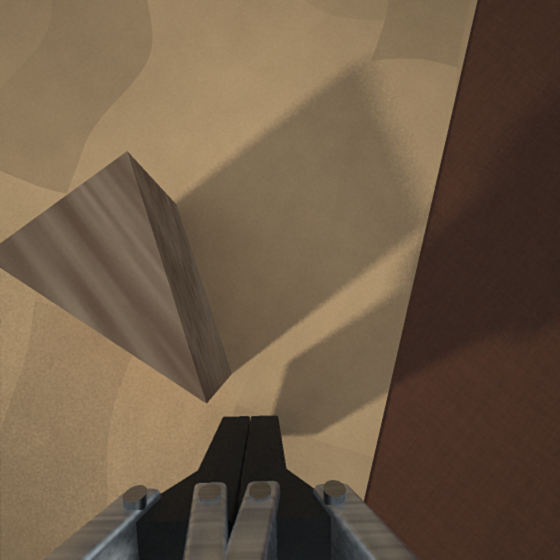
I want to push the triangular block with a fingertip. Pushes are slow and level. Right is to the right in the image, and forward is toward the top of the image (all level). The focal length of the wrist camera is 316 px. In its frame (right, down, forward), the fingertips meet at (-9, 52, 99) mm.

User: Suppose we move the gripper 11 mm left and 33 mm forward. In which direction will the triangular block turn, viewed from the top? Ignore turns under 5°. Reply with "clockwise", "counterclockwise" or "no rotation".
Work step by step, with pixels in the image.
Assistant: The push goes from (251, 445) to (219, 338).
In the image, it goes mostly up.
The center of mass is at (139, 276). Projected to the push's height, it's at (152, 280).
The push's line passes right of the center of mass.
Pushing up, right of the center of mass, turns it counterclockwise.
Answer: counterclockwise

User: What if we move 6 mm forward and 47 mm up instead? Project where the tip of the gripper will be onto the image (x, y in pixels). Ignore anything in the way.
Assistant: (225, 521)

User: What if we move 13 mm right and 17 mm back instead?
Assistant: (294, 502)
